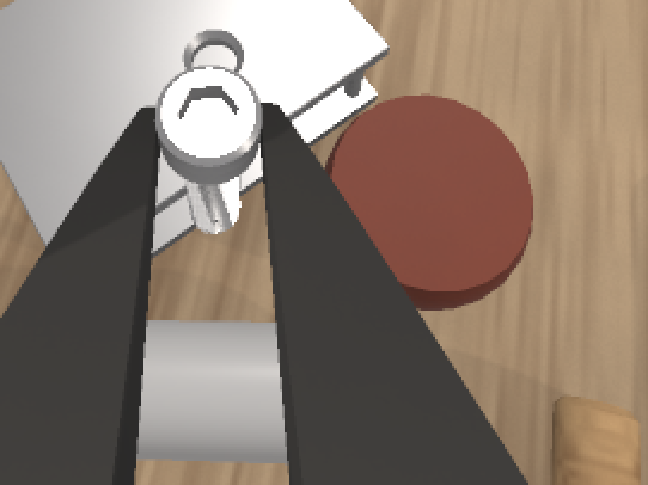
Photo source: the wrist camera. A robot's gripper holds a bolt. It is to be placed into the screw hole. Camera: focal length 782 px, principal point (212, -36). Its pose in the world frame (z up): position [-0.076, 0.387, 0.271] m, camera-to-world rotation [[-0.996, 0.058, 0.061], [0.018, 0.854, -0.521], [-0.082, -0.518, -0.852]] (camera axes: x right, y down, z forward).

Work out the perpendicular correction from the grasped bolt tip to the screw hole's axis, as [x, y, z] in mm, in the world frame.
[0.0, -42.3, 0.0]

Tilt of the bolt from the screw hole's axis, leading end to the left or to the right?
Left

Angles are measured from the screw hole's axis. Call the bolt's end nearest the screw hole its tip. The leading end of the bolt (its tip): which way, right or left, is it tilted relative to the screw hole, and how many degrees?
Left, 3.8°

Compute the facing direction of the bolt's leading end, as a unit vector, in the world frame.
[0.06, 0.02, -1.00]

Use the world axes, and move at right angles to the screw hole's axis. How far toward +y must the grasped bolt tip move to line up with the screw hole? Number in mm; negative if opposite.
-42.3

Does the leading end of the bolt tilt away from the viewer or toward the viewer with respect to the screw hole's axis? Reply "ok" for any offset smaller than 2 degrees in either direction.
ok

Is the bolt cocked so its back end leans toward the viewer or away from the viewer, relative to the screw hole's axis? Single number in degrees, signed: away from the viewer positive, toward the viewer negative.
0.6

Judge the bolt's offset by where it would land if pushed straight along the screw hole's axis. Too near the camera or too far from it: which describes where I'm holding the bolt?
Too near the camera.

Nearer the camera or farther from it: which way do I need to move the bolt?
Farther from it.

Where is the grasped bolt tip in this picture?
(214, 209)

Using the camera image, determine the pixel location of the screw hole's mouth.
(213, 56)

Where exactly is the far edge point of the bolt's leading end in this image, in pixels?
(209, 185)

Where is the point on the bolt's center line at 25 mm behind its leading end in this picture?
(212, 175)

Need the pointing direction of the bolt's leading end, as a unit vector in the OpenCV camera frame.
[0.02, 0.54, 0.84]

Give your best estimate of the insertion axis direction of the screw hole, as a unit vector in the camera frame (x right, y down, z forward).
[0.08, 0.52, 0.85]

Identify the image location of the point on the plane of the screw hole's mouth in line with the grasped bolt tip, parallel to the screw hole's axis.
(216, 215)

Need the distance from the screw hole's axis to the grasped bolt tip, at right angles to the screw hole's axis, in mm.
42.3

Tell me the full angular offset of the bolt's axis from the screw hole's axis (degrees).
3.8
